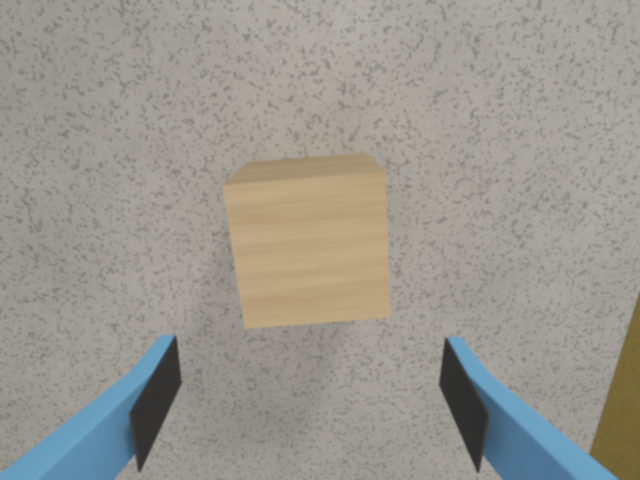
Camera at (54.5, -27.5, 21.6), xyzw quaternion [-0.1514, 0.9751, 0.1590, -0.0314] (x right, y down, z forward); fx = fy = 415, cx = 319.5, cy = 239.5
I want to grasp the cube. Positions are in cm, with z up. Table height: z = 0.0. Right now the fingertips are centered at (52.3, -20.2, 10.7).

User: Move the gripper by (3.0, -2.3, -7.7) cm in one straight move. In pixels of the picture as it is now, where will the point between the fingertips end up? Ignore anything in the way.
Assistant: (264, 201)

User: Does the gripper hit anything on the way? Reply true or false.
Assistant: true

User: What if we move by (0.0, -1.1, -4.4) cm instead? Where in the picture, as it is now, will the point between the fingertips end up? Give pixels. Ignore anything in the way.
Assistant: (320, 271)

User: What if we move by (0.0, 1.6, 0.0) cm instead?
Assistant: (296, 400)

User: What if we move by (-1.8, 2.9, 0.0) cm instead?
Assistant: (337, 445)

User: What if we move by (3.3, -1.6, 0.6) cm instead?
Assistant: (213, 294)

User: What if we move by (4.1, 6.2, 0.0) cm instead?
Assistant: (141, 479)

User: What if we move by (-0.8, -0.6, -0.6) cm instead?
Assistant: (342, 341)

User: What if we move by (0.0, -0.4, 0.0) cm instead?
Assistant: (315, 349)

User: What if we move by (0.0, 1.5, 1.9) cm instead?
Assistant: (294, 447)
